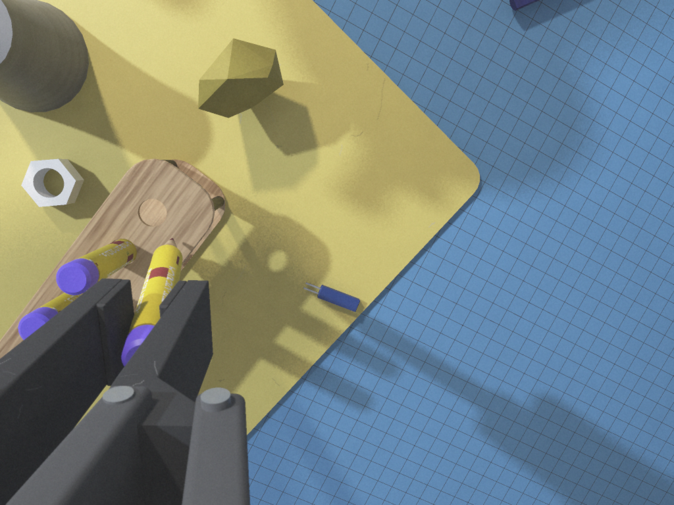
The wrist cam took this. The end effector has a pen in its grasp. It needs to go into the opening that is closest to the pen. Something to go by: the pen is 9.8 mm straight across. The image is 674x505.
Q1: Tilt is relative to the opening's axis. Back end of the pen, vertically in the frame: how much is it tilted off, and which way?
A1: 10.4°, down
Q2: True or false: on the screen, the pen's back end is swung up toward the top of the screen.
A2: False
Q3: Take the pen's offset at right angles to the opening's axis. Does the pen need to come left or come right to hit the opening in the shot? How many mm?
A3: Left, 7.5 mm
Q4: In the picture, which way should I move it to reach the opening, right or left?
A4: left
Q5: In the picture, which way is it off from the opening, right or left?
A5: right
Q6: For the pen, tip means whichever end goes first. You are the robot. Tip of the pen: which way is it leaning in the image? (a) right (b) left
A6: b
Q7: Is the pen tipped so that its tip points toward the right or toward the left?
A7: Its tip points toward the left.
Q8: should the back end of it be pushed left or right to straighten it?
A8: left
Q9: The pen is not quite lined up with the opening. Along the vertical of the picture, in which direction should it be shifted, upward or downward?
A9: Upward
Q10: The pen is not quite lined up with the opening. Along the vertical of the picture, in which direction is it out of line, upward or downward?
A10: Downward
